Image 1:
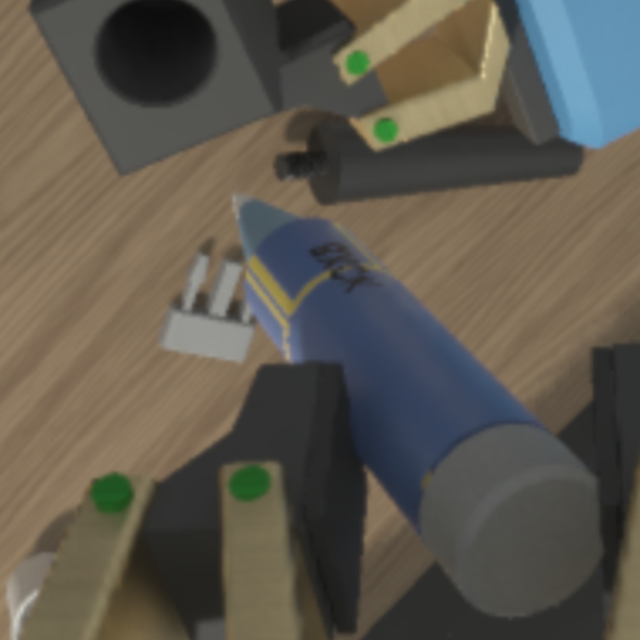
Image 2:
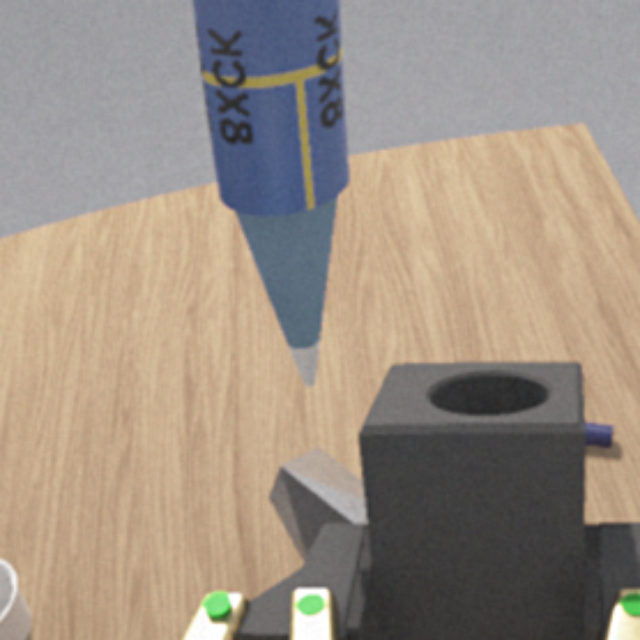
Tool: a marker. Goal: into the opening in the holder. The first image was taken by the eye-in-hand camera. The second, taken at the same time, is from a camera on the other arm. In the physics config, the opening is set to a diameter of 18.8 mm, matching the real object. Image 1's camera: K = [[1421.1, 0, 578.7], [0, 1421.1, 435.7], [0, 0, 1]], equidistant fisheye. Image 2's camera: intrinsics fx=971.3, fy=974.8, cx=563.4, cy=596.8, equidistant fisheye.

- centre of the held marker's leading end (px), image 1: (237, 197)
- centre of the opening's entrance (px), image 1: (156, 51)
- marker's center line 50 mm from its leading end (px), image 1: (340, 317)
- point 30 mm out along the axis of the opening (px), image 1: (147, 143)
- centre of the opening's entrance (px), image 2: (489, 391)
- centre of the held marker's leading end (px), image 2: (309, 383)
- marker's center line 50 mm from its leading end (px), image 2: (274, 86)
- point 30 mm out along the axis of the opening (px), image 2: (483, 202)
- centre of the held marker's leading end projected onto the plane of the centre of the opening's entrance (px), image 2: (311, 399)
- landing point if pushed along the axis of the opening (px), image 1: (237, 189)

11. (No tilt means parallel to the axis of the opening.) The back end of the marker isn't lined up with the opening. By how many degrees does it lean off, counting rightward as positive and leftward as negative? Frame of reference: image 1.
+14.7°

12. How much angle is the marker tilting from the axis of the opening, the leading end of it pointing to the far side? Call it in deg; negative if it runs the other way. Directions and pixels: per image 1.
+11.8

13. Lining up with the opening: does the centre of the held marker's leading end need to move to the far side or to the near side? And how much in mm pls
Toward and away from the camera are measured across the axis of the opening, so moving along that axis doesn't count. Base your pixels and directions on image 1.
near side, 24.8 mm

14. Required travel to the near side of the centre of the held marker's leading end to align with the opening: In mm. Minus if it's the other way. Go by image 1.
+24.8

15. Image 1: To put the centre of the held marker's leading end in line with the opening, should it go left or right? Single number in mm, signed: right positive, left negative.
-13.9

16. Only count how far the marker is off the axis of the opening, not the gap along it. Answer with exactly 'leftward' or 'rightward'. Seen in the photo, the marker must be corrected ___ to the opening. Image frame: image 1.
leftward
